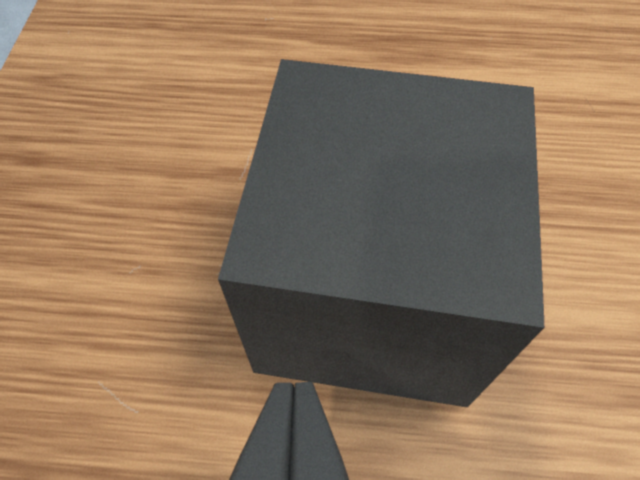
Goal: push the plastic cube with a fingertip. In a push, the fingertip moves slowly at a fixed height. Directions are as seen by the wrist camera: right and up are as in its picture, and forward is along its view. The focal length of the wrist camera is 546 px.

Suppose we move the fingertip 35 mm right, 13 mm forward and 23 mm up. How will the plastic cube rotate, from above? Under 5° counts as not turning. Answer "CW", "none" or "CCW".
CCW

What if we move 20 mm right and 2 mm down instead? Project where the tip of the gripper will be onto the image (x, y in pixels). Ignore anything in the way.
[400, 425]
